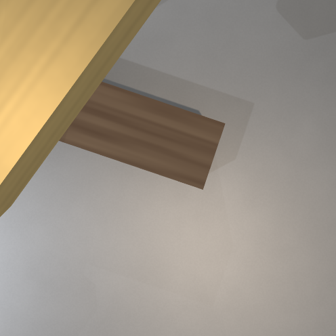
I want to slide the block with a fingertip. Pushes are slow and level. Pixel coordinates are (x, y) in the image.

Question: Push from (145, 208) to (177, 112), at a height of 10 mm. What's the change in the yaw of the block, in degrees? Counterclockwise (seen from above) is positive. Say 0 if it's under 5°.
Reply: 51
